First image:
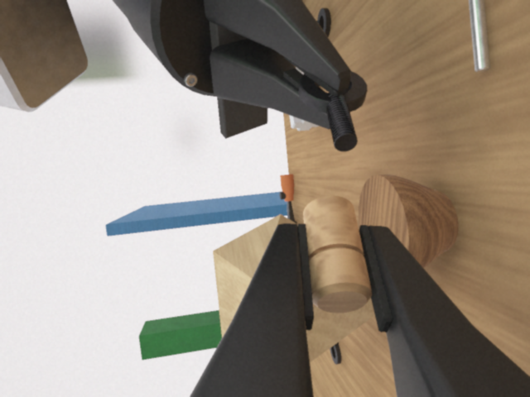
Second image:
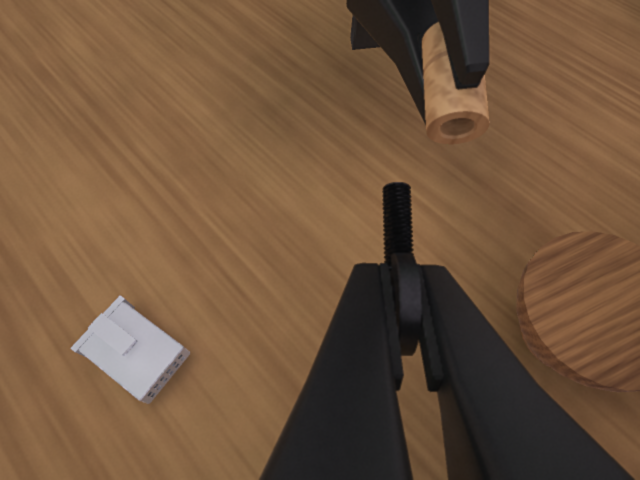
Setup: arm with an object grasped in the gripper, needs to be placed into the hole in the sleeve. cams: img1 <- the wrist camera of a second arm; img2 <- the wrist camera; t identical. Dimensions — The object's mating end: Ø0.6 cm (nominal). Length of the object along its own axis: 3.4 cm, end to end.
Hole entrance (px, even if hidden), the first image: (328, 212)
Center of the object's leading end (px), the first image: (345, 143)
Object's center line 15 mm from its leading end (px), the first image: (337, 107)
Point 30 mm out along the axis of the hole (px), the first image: (317, 135)
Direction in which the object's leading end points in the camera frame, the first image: [0.01, 0.75, -0.66]
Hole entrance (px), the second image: (457, 128)
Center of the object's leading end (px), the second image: (396, 187)
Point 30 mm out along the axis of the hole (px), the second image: (467, 268)
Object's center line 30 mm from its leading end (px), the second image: (401, 333)
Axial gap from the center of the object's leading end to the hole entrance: 11.9 mm
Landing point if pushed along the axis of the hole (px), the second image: (395, 137)
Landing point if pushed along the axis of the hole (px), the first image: (353, 177)
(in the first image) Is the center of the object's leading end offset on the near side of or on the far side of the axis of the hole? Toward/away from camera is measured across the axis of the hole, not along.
Near side
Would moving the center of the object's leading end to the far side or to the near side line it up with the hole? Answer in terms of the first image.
Far side
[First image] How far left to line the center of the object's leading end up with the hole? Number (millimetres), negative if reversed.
7.2
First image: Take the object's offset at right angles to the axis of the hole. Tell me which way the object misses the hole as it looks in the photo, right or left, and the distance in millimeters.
Right, 7.2 millimeters
